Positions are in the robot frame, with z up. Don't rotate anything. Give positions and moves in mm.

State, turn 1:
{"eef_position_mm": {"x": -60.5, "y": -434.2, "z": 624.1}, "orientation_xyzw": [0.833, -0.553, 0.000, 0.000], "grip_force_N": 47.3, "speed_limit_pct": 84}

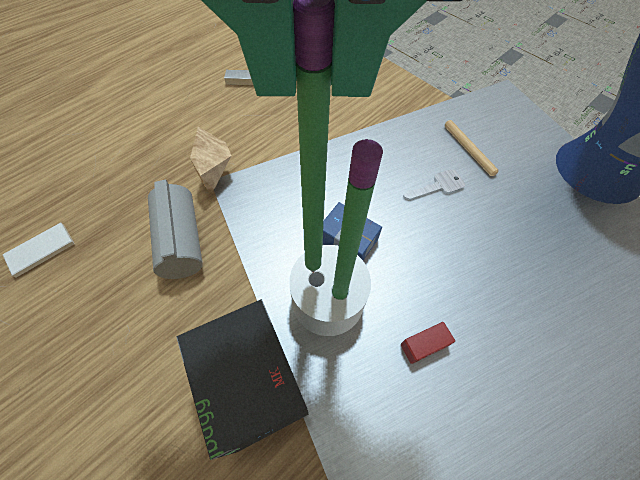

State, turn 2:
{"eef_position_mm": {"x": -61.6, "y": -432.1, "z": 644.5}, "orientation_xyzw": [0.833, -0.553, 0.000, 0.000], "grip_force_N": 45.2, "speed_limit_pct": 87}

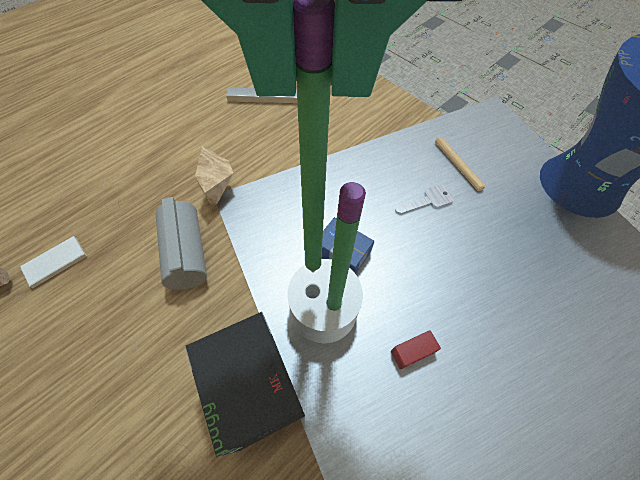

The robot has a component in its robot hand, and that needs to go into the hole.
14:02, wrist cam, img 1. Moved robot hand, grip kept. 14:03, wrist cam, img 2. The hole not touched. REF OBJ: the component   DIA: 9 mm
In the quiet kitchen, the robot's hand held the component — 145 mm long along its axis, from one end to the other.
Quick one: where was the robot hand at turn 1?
{"x": -60.5, "y": -434.2, "z": 624.1}
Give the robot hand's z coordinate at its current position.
644.5 mm
